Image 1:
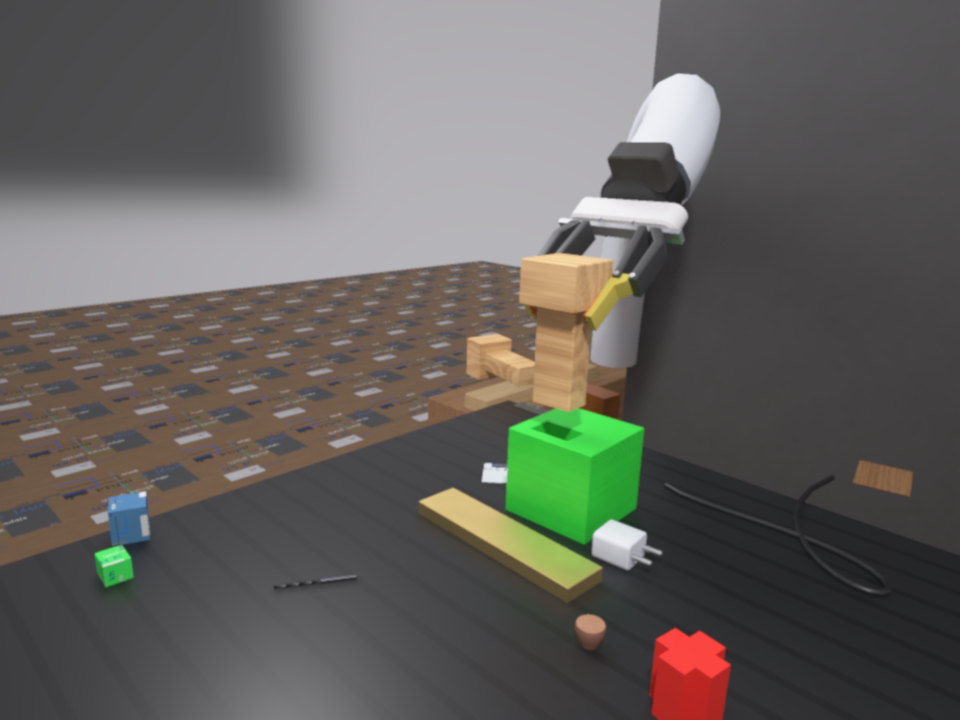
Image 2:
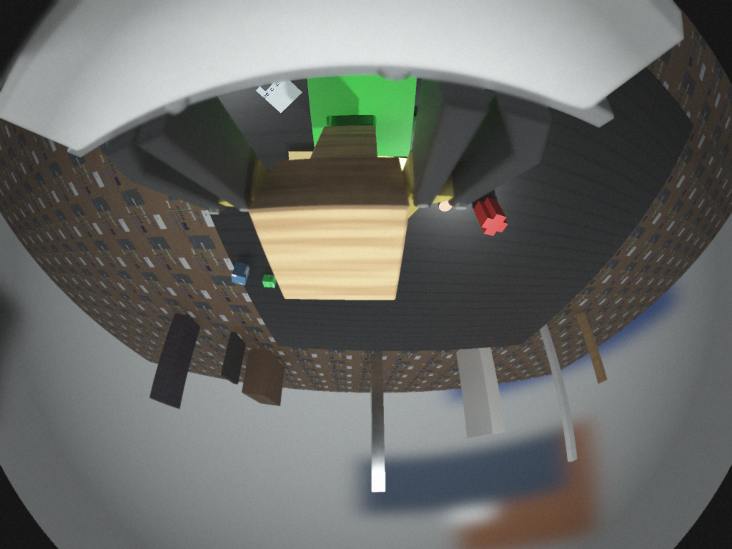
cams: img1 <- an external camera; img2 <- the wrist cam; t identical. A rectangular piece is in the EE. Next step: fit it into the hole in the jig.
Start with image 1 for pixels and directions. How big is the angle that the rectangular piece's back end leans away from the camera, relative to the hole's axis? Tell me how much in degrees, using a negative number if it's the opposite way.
0
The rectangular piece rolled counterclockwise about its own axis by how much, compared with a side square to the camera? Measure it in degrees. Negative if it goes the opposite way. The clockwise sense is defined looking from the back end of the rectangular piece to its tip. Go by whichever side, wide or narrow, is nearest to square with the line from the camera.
-34
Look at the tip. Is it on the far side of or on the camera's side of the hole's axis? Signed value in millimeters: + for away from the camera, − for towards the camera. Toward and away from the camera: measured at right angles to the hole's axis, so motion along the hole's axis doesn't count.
0
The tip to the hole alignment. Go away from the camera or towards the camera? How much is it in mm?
0 mm
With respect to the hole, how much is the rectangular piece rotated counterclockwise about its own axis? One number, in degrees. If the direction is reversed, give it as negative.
0
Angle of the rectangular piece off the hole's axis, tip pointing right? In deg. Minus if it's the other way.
0
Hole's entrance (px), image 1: [557, 430]
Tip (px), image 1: [558, 402]
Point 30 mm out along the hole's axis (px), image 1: [559, 398]
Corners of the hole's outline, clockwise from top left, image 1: [530, 428], [548, 420], [584, 432], [567, 440]
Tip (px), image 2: [349, 140]
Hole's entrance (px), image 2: [351, 129]
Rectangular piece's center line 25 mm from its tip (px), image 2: [347, 153]
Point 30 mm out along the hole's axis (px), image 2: [349, 142]
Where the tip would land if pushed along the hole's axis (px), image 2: [351, 130]
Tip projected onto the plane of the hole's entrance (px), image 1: [557, 430]
